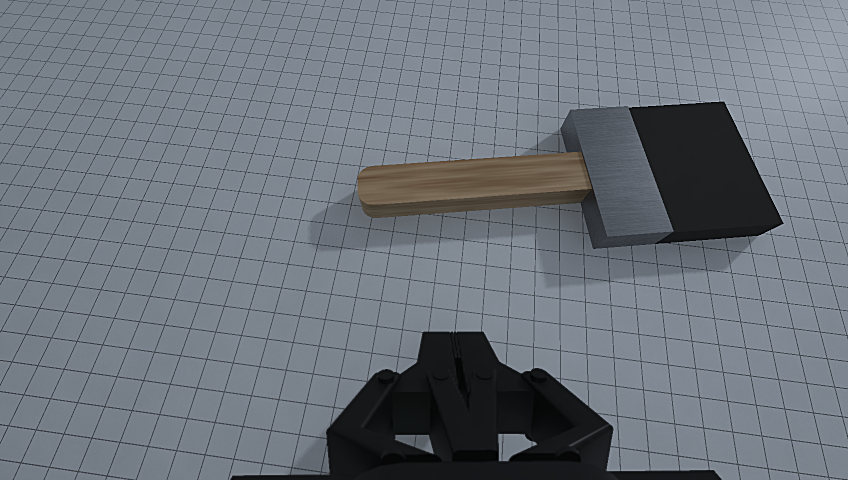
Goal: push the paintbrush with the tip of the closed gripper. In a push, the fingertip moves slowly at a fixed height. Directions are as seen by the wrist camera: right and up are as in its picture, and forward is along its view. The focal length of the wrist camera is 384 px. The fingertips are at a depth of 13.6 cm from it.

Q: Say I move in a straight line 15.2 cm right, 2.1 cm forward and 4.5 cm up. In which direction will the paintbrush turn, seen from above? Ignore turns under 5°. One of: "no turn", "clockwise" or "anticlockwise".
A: no turn
